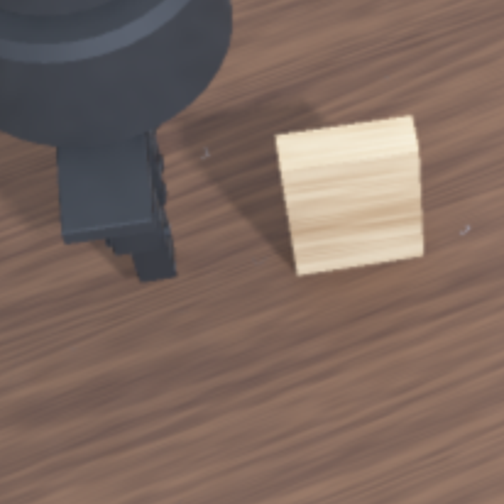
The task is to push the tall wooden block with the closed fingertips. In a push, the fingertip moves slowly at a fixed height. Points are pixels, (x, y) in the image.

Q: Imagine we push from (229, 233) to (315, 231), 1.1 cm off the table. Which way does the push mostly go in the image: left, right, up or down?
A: right

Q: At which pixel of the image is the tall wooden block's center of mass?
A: (352, 198)

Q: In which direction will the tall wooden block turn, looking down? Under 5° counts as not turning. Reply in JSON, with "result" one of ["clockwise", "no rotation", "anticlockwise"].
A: {"result": "no rotation"}
